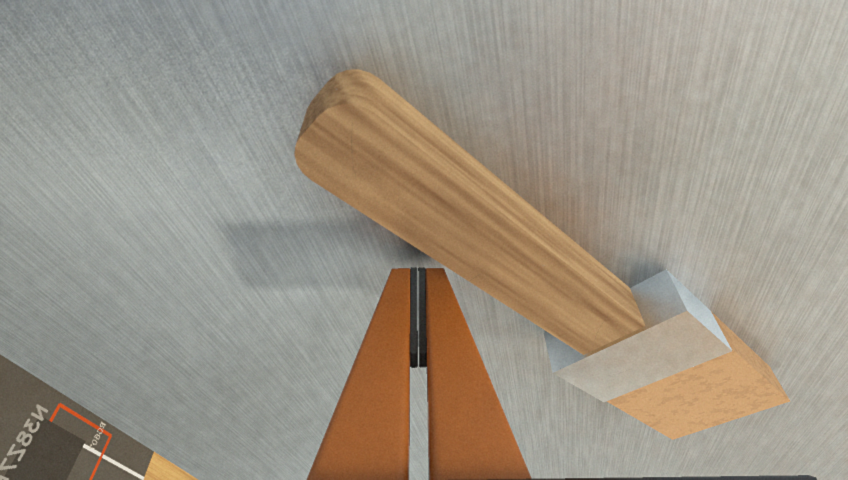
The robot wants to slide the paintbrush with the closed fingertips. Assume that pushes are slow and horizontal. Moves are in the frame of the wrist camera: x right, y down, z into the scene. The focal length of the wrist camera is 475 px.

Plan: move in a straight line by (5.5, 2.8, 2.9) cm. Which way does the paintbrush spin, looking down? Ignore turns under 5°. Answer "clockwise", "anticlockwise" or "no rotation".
anticlockwise
